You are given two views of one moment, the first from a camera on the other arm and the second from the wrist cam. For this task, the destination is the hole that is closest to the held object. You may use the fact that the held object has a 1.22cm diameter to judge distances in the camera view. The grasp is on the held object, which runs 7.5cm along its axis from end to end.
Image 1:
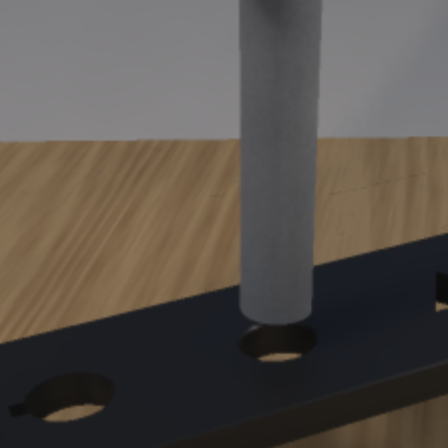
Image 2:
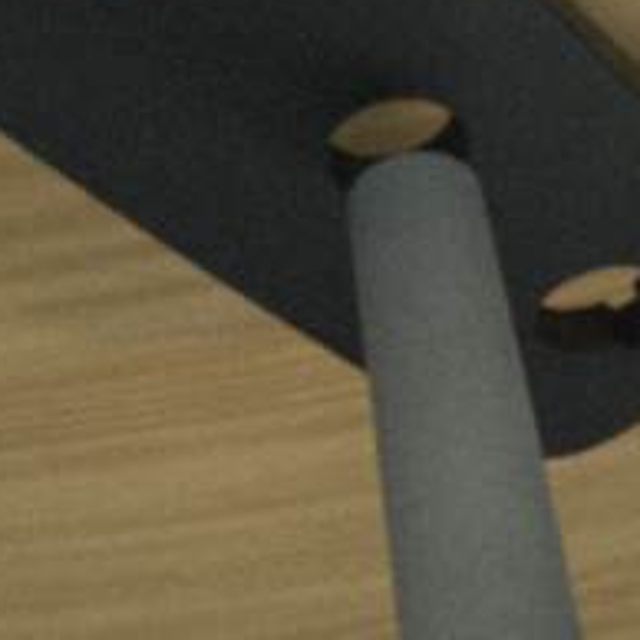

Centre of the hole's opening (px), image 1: [278, 339]
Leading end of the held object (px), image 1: [276, 307]
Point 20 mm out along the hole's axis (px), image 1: [268, 234]
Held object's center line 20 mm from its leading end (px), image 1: [277, 197]
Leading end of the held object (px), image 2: [414, 202]
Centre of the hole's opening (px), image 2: [396, 155]
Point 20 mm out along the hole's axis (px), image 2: [431, 318]
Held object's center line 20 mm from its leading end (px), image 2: [443, 364]
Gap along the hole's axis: 6.7 mm
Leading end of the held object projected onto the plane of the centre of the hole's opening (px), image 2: [402, 151]
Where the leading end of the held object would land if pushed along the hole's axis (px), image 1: [279, 341]
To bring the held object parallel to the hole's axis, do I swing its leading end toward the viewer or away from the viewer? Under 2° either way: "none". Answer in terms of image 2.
Toward
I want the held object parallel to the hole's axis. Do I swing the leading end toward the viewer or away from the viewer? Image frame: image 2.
Toward
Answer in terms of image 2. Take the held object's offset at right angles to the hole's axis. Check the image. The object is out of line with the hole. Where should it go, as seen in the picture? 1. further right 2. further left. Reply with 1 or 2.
2
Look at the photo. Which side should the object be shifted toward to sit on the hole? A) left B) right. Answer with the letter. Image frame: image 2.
A
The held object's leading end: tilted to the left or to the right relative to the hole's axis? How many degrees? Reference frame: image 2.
1° right
